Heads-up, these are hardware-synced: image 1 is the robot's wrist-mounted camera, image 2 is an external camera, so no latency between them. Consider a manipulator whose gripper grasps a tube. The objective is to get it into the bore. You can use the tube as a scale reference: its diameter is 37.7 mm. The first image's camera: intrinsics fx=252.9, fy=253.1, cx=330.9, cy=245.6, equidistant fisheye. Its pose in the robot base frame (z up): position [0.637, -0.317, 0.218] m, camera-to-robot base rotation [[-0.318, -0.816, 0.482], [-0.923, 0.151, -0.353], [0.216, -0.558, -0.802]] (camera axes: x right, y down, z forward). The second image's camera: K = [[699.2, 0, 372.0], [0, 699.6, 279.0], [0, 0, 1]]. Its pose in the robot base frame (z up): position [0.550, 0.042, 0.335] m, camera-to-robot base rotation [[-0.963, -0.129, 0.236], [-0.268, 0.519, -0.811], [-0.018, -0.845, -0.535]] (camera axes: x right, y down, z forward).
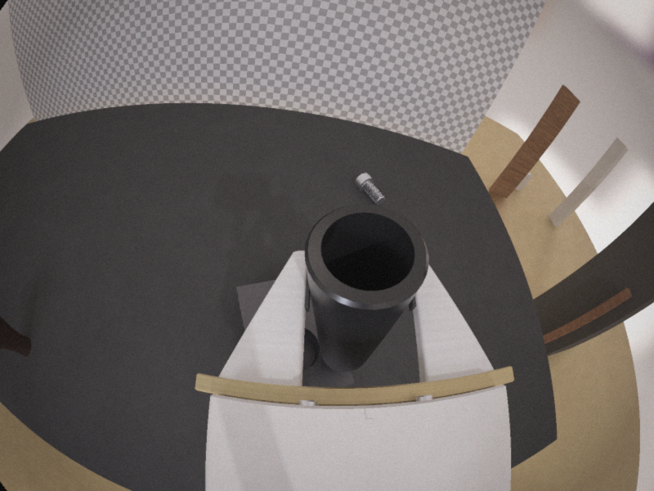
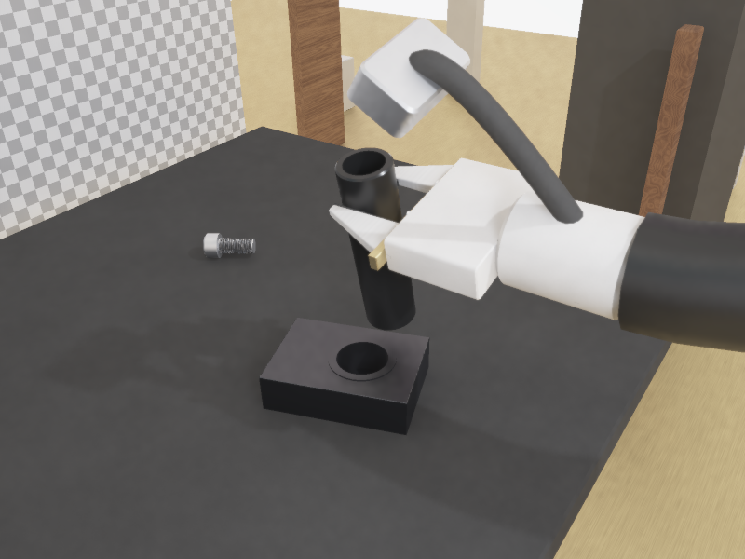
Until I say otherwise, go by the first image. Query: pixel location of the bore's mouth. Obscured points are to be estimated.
(296, 348)
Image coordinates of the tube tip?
(345, 348)
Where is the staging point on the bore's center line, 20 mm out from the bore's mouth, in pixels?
(298, 343)
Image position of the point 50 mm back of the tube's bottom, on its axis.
(349, 330)
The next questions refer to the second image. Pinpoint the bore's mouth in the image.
(362, 357)
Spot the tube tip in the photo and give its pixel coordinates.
(391, 312)
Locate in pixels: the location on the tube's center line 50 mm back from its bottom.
(382, 262)
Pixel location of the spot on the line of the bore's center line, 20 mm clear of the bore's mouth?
(361, 336)
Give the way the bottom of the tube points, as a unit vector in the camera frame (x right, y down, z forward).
[0.15, 0.73, 0.66]
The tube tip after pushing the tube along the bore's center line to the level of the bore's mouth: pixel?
(391, 334)
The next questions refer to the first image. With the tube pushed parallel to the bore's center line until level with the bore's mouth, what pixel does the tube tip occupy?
(338, 353)
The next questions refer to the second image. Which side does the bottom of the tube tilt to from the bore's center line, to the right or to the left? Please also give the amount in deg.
right, 7.5°
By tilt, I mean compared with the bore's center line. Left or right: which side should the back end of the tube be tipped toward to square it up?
Right
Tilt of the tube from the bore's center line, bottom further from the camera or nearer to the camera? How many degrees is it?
further, 9.8°
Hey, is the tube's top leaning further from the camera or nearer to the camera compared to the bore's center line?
nearer
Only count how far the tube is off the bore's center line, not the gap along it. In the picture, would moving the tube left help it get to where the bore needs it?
Yes
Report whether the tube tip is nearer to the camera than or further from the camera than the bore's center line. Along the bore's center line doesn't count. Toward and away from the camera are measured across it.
further
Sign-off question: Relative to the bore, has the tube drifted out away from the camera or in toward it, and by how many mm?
Out away from the camera, 27.6 mm
